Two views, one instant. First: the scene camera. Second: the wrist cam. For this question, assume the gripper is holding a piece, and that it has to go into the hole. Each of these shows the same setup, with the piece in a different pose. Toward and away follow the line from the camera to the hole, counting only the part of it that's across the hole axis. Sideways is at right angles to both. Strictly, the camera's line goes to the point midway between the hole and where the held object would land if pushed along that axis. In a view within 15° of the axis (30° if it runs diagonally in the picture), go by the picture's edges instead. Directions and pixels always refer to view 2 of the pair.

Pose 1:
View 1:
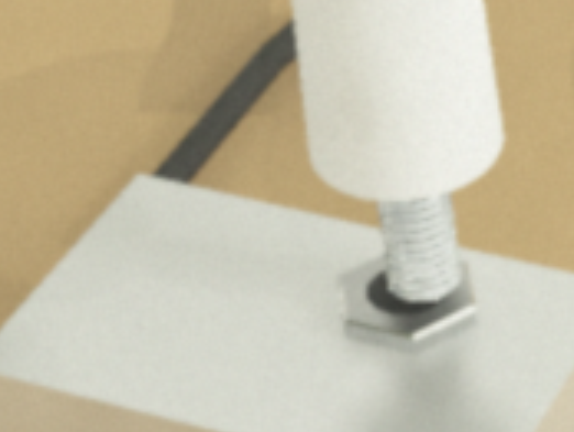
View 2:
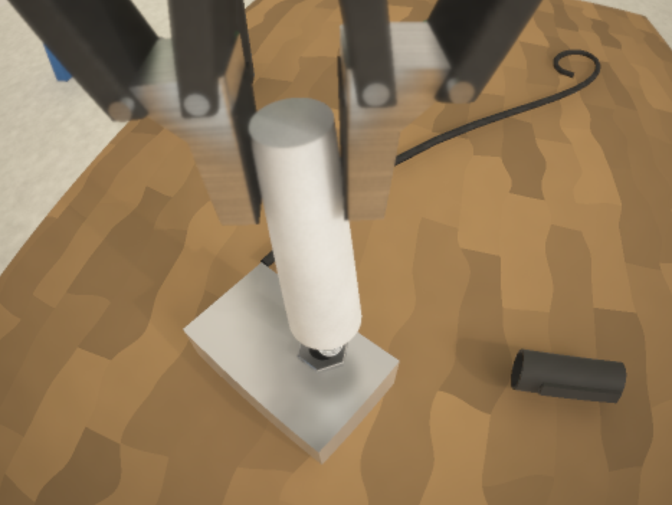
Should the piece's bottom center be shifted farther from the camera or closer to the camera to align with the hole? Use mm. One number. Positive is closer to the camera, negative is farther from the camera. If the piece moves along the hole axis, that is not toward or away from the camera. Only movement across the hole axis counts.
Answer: 0.2
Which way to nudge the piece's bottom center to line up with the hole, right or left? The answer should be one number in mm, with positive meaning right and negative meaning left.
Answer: -2.8
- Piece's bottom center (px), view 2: (329, 345)
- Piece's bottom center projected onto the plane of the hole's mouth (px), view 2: (329, 346)
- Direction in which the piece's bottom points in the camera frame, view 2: [0.10, 0.73, 0.68]

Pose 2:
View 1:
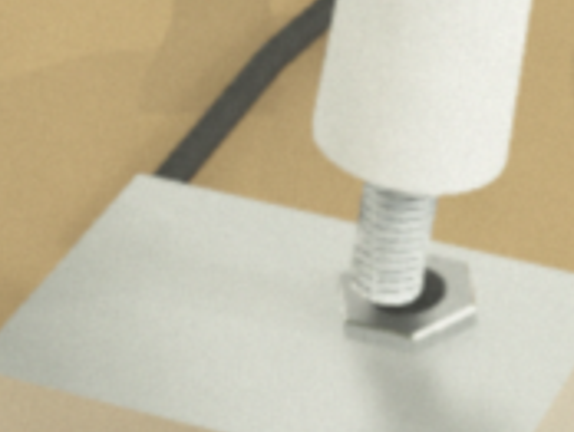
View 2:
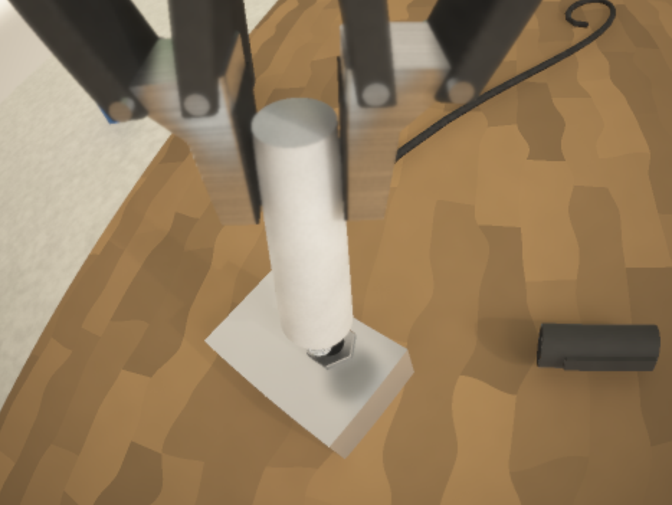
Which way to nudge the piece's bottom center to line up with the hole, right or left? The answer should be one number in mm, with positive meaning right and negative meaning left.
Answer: 3.9
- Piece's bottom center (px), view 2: (319, 344)
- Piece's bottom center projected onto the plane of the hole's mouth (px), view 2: (321, 348)
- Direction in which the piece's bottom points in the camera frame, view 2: [0.06, 0.73, 0.68]

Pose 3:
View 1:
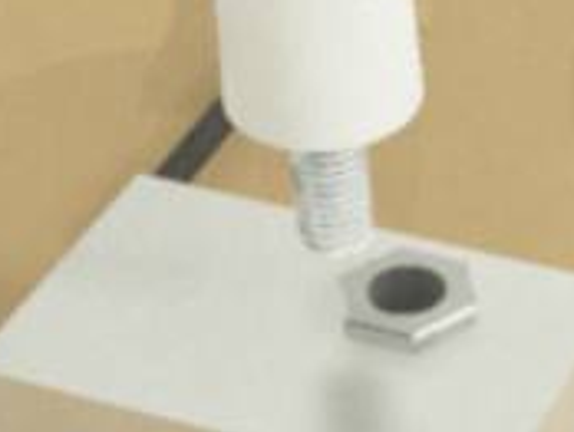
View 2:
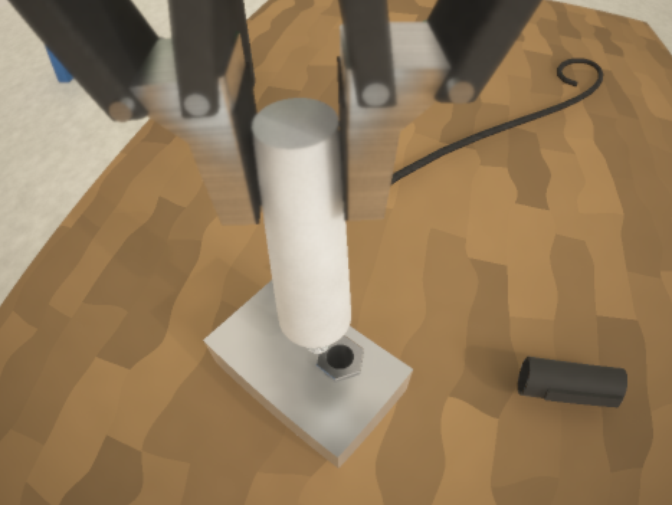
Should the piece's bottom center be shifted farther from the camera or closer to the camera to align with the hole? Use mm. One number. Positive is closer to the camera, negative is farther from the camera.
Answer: 2.3
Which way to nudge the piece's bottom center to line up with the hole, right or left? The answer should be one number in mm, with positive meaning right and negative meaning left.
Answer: 8.3
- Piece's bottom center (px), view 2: (317, 342)
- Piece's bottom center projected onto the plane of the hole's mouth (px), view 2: (319, 353)
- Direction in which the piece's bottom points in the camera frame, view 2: [0.05, 0.72, 0.69]

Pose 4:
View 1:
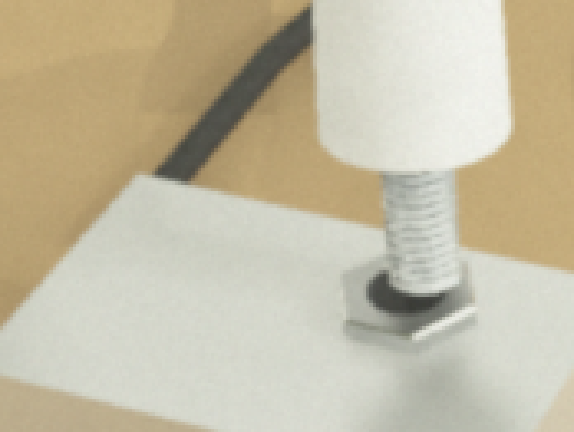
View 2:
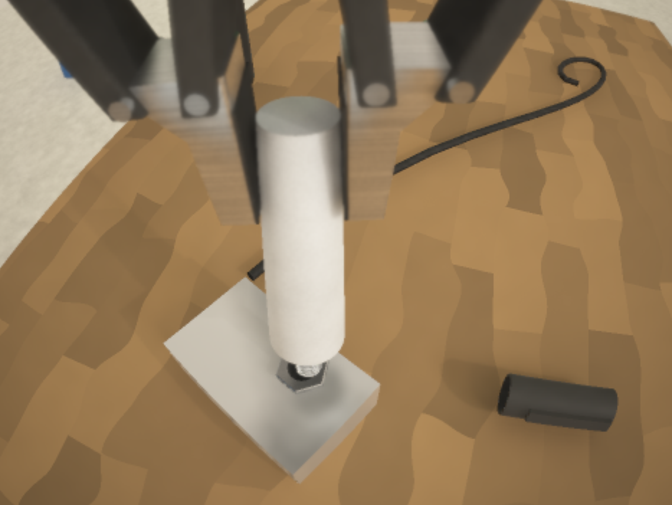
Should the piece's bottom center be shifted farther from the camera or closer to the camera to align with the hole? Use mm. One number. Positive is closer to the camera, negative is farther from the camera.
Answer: -0.7
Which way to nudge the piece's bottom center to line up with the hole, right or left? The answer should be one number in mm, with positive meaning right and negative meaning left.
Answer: -2.5
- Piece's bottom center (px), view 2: (308, 366)
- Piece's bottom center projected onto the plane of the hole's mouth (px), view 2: (308, 367)
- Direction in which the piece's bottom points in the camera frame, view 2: [0.01, 0.80, 0.60]

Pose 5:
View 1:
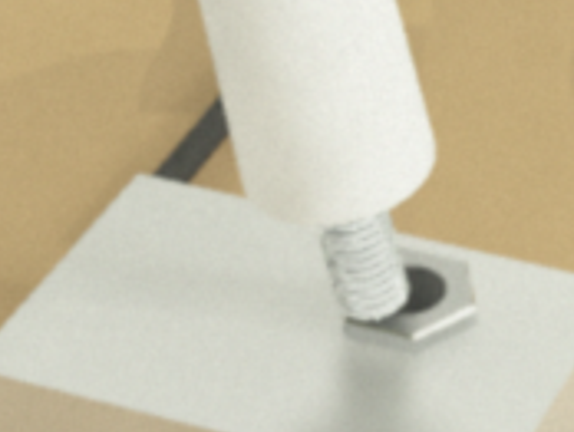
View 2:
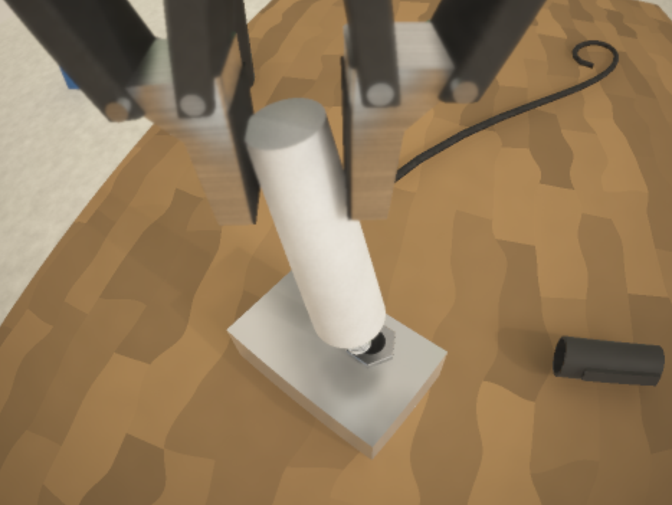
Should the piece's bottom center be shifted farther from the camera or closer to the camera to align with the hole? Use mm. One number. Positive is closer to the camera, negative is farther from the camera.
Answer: -0.9
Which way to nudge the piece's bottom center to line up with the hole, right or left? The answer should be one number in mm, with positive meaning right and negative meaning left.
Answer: 4.9
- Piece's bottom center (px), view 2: (358, 343)
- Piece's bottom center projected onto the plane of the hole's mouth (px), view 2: (358, 344)
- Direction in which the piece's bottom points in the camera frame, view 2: [0.22, 0.71, 0.66]

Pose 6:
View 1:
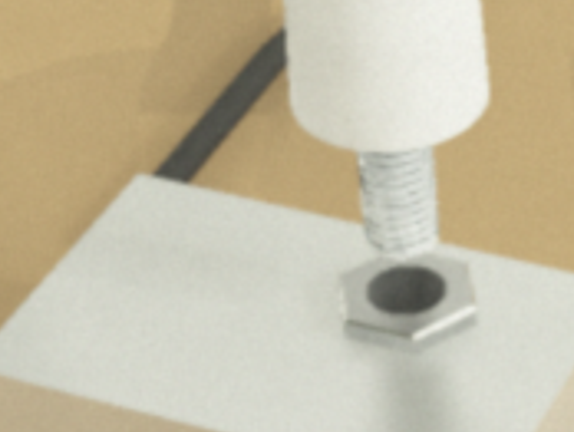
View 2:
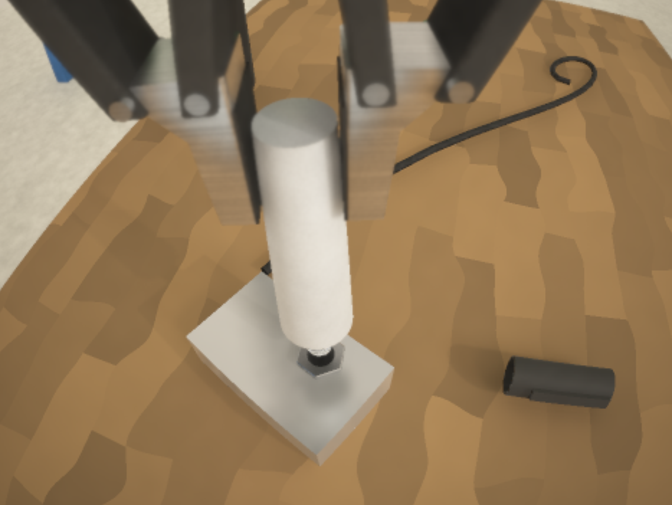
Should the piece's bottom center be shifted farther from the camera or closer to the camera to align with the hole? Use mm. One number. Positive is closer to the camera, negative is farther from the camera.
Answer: 0.0
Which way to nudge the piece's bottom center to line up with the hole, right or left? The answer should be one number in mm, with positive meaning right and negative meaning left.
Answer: 0.0
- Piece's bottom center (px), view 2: (319, 344)
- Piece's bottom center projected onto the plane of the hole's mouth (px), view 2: (320, 354)
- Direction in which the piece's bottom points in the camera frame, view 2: [0.06, 0.73, 0.68]
